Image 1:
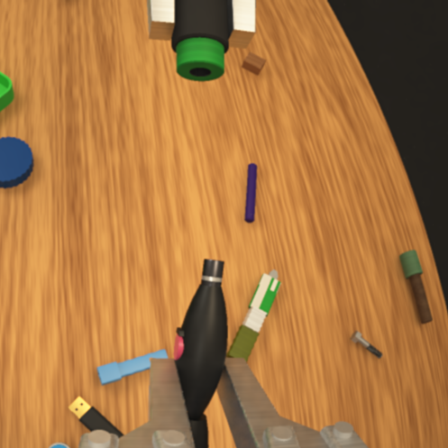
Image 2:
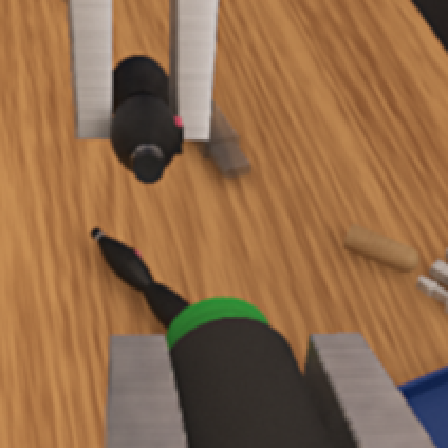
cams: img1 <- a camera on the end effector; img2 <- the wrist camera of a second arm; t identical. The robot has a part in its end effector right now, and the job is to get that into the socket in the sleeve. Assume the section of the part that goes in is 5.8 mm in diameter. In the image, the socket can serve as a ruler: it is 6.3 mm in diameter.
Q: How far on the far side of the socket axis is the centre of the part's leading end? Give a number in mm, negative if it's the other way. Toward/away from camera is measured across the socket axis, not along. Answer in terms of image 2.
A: -5
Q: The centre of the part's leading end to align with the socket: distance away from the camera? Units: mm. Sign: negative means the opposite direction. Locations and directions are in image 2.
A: +5
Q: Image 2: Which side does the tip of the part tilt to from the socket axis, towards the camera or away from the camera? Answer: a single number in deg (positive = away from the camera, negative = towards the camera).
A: -5
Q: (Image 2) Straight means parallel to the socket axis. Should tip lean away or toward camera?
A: away
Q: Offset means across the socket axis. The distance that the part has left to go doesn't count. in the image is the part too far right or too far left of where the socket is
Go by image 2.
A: too far left
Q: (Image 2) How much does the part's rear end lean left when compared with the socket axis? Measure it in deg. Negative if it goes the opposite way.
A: -2
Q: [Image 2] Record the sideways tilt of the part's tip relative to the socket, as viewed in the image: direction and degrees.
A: Left, 2°
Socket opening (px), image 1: (200, 72)
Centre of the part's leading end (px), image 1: (214, 259)
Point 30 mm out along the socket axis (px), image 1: (199, 167)
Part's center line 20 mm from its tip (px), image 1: (204, 332)
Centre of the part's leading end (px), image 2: (148, 169)
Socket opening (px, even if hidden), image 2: (218, 343)
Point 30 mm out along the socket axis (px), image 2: (190, 249)
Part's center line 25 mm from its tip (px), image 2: (144, 134)
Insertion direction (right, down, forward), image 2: [0.01, 0.30, -0.95]
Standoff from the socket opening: 56 mm
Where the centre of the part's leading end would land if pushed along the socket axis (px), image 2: (187, 319)
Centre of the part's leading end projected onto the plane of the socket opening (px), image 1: (217, 68)
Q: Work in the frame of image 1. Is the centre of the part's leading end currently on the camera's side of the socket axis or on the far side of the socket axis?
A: Camera's side
